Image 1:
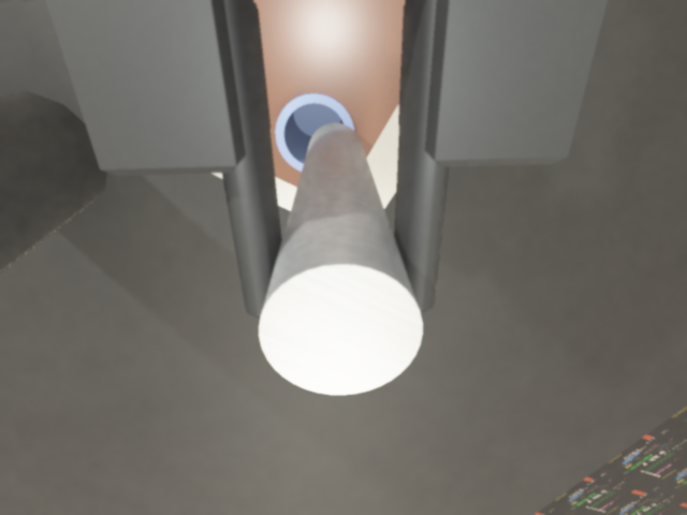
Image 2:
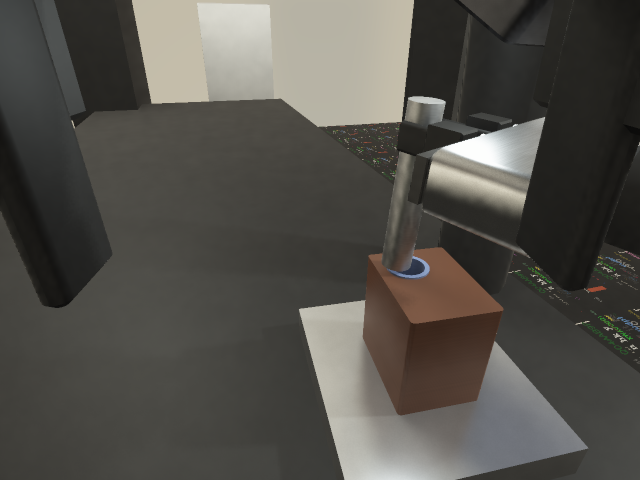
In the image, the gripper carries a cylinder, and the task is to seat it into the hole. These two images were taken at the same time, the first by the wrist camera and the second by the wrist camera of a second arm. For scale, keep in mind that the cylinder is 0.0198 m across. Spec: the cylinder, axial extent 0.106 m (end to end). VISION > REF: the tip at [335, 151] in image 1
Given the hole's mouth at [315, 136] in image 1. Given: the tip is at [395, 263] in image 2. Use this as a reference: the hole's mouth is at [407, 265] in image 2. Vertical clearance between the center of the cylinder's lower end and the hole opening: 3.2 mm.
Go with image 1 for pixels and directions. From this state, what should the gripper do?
Swing the cylinder's tail end 4° down in the image, pivoting on its tip. Move the cylinder 7 mm left and 5 mm up in the image. Then slide it straight in.
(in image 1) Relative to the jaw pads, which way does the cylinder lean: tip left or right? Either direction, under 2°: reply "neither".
neither
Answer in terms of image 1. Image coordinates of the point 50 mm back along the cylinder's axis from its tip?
[336, 193]
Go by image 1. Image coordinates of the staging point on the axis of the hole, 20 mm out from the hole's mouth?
[313, 151]
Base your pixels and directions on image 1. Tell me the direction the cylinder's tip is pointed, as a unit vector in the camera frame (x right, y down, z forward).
[-0.03, -0.46, 0.89]
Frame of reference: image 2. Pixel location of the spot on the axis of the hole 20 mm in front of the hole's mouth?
[411, 240]
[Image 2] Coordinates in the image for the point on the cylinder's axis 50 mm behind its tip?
[408, 195]
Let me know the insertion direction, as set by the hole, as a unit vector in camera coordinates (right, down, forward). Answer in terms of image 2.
[0.00, 0.88, 0.47]
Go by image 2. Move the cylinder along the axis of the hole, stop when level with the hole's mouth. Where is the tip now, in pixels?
[395, 266]
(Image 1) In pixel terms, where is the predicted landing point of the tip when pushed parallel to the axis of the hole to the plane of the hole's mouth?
[335, 148]
